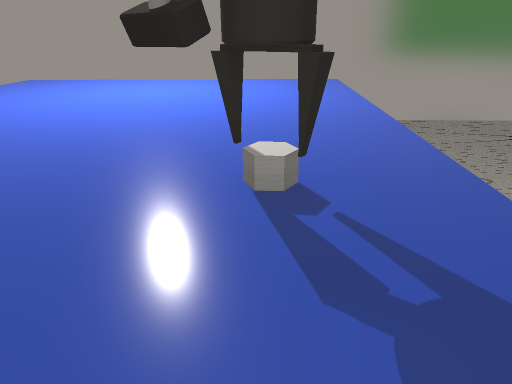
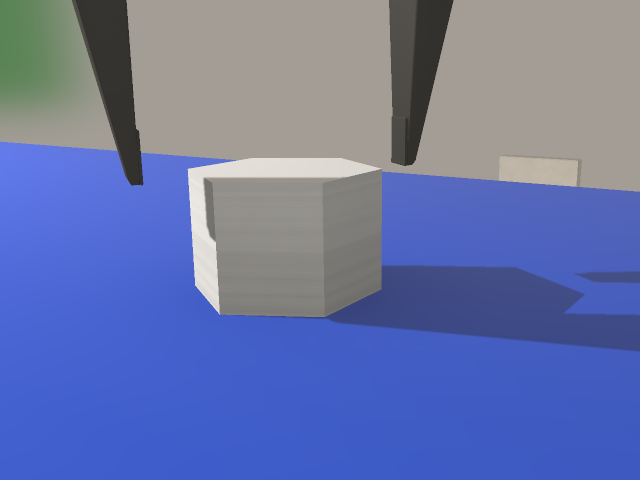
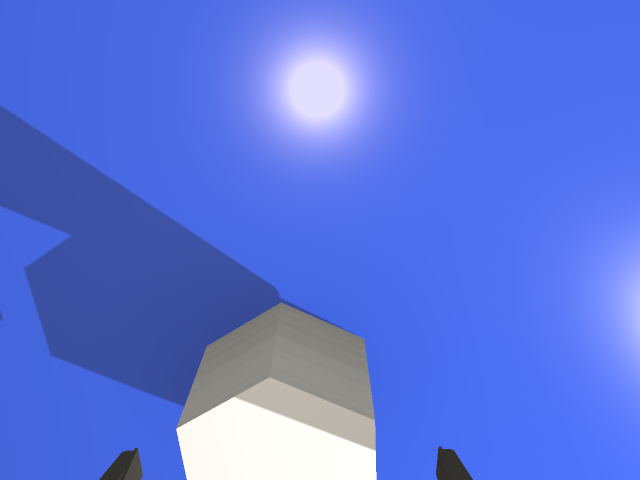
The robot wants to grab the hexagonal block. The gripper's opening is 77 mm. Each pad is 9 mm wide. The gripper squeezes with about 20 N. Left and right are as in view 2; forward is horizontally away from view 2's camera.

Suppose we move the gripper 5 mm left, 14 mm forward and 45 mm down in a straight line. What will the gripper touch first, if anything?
The table
